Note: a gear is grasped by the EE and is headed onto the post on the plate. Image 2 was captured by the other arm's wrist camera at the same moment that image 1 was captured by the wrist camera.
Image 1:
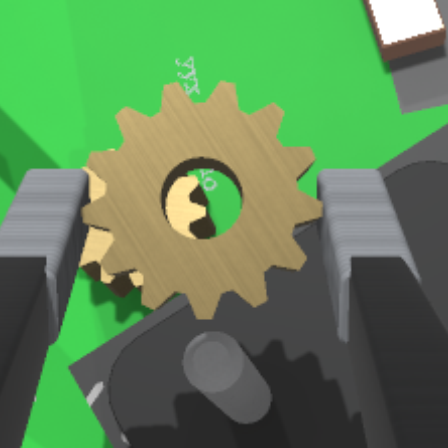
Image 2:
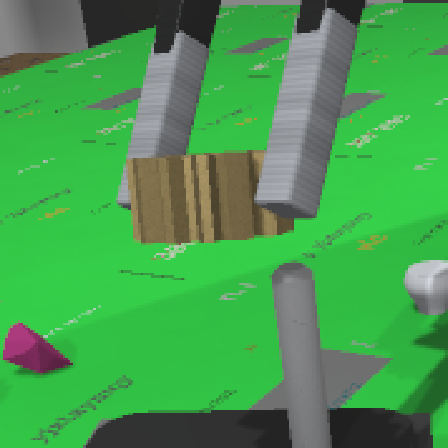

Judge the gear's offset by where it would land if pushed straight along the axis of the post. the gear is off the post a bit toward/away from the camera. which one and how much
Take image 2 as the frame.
toward, 15 mm

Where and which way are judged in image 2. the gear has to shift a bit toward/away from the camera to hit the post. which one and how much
away, 15 mm

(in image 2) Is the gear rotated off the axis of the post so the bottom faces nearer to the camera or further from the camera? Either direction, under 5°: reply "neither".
Nearer

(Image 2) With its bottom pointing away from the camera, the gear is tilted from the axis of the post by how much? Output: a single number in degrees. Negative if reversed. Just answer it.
-13.6

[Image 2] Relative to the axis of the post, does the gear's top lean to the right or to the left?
Right

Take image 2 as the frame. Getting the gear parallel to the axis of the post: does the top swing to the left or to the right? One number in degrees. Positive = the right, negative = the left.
-3.2

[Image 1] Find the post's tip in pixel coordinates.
[211, 359]

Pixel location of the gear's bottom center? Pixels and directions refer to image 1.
[203, 206]

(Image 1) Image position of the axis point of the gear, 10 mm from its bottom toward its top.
[202, 201]

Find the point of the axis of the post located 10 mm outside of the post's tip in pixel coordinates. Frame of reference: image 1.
[202, 349]

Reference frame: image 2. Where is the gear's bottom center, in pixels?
[215, 235]

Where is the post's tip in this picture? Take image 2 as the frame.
[291, 266]

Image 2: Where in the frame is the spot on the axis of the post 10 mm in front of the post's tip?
[286, 224]

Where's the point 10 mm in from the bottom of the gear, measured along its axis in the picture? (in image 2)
[210, 187]

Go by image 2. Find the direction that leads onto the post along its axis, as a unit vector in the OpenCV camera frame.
[0.10, 0.85, 0.51]

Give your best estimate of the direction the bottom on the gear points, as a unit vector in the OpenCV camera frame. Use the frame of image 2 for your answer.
[0.06, 0.95, 0.29]

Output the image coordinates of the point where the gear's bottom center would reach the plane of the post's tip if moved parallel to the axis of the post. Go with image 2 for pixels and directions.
[224, 298]

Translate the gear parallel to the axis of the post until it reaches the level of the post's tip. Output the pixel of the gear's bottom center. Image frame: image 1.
[216, 229]

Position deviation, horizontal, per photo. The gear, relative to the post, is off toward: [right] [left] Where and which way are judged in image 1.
Right

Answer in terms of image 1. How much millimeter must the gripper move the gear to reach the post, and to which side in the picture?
1 mm to the left
